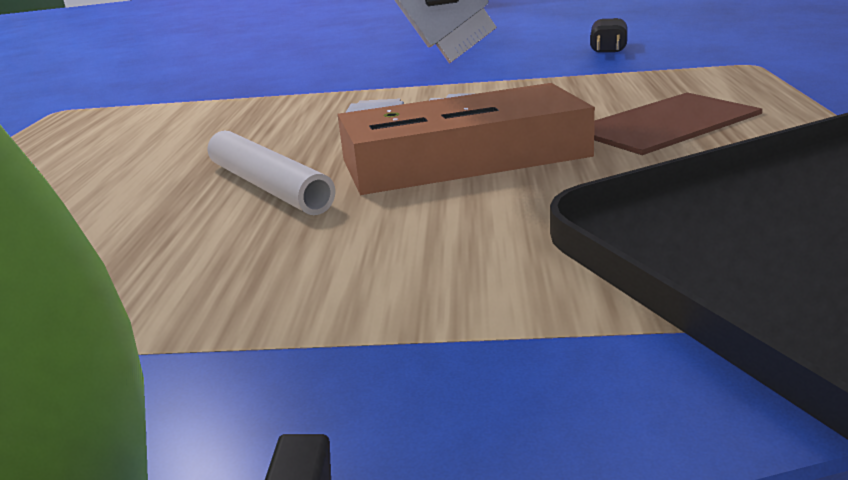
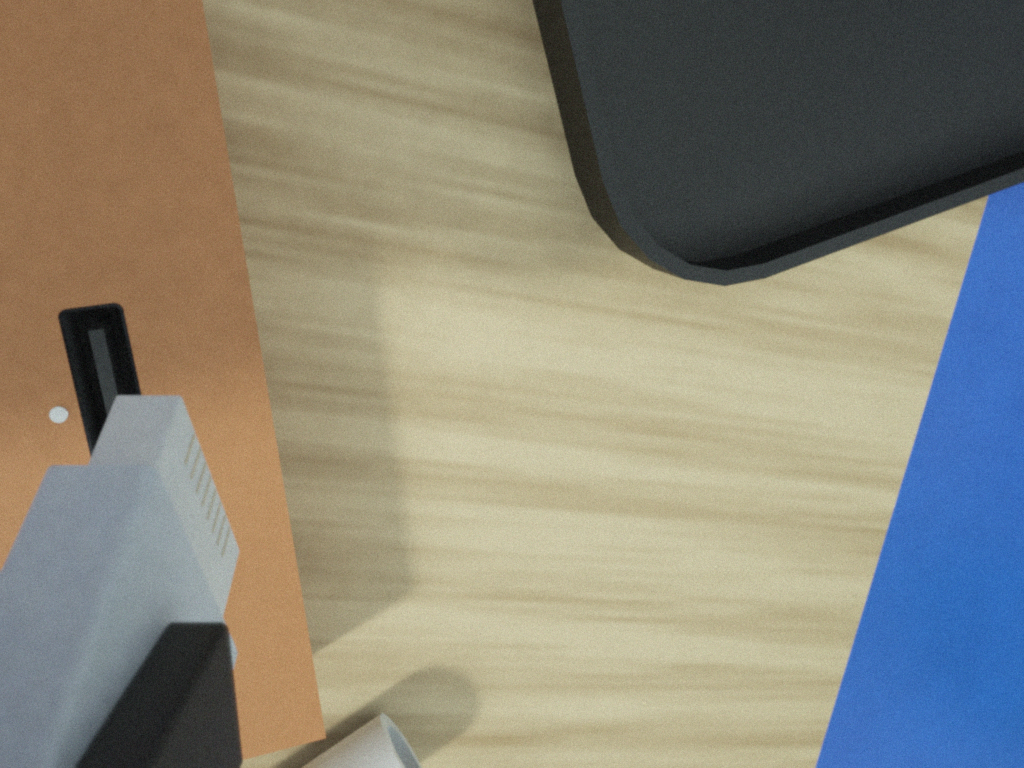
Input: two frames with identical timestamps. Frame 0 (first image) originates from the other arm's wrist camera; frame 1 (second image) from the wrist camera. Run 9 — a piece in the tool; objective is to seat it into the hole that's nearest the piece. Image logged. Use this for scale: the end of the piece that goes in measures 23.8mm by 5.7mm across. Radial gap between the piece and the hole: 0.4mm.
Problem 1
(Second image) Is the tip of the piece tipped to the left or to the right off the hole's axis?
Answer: right
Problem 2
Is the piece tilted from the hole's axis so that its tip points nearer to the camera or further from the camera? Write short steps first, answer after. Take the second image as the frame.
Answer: Tip at [184, 479]
20 mm back along its center line: [122, 673]
If it were straight, that would be at [178, 572]
The difference has a component of 128.1 px further from the camera
At about 11.67 px/mm, that's 128.1 / 11.67 = 11.0 mm
Its tail end leans asin(11.0 / 20) = 33° that way, so its tip points nearer to the camera
=> nearer
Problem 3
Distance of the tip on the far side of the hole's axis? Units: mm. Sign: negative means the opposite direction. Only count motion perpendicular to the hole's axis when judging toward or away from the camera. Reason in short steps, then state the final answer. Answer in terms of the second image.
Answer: The second image: tip at [184, 479], hole at [111, 405]
The first image: tip at [473, 45], hole at [469, 112]
Let g be the gap along the axis, d the offset away from the second image's camera, and s the offset to the right in the second image
s ≈ 8.7 mm
In the second image it looks 4.9 mm out along the axis: 0.3 g + 0.95 d - 0.11 s = 4.9
In the first image it looks 27.3 mm out along the axis: 0.96 g + 0.02 d - 0.28 s = 27.3
Solving: g = 31.1 mm, d = -3.6 mm
=> -3.6
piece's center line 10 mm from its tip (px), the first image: [458, 25]
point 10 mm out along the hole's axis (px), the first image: [468, 90]
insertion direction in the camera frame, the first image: [0.08, 0.90, 0.43]
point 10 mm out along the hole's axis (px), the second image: [103, 430]
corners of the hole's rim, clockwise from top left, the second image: [60, 313], [118, 305], [158, 491], [104, 501]
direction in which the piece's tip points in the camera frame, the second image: [0.00, -0.72, 0.70]
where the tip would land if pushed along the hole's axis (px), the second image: [189, 391]
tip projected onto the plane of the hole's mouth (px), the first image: [476, 118]
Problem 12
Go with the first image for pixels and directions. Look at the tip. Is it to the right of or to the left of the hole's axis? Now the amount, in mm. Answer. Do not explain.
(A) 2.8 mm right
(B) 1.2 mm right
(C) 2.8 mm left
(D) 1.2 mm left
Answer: A
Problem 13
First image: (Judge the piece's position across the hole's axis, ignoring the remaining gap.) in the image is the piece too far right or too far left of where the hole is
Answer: too far right
